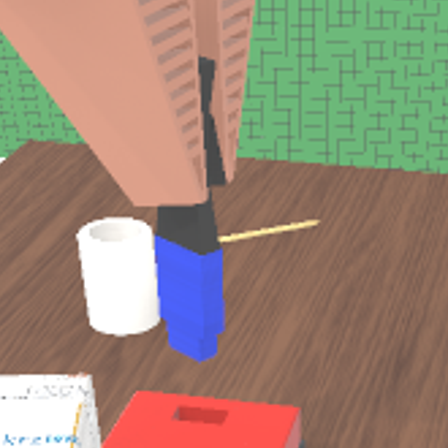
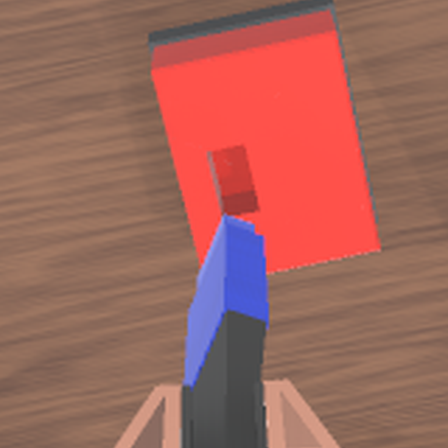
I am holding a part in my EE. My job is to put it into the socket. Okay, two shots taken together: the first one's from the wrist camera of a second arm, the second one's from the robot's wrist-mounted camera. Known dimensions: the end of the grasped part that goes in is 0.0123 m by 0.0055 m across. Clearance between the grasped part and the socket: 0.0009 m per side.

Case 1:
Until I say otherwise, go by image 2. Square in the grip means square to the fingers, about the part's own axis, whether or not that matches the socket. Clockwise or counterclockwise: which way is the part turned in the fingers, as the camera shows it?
clockwise
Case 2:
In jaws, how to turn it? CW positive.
-22°
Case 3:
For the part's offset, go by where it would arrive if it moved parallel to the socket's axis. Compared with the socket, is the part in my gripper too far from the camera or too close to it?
It's too far from the camera.
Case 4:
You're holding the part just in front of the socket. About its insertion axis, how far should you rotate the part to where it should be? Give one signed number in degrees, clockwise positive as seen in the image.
-33°
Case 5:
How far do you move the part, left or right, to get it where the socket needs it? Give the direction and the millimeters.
1.6 mm right
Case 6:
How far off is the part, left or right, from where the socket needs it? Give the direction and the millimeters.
1.6 mm left
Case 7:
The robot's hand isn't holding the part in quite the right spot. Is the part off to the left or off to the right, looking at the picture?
It's off to the left.
